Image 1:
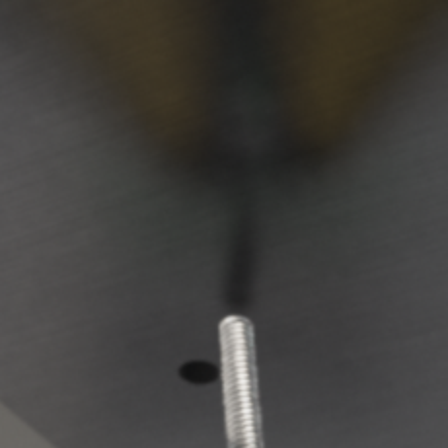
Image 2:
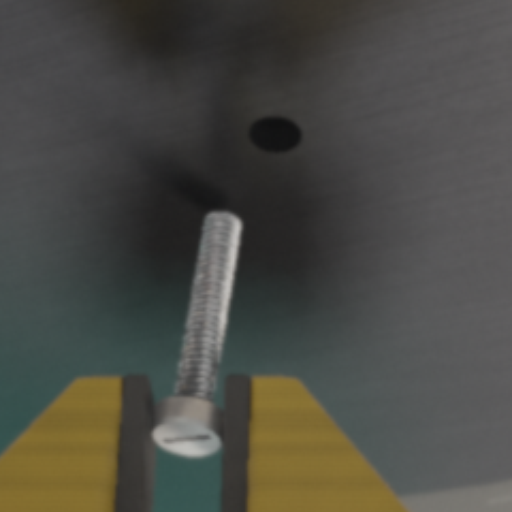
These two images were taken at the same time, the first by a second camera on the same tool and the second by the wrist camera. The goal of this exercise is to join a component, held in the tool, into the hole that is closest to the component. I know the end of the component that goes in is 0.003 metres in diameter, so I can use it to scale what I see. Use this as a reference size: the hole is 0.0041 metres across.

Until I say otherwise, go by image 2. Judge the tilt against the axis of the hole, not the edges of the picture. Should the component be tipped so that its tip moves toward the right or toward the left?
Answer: Its tip should move toward the left.
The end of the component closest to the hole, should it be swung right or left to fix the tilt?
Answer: It should be swung left.
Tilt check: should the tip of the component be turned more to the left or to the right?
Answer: left
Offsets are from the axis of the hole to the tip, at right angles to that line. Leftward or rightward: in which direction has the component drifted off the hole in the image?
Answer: Leftward
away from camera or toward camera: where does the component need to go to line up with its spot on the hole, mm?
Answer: toward camera, 9 mm
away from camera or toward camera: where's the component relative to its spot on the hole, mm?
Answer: away from camera, 9 mm
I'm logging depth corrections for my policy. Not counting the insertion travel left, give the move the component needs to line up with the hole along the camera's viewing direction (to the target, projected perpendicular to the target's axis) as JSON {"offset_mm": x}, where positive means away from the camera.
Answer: {"offset_mm": -9}
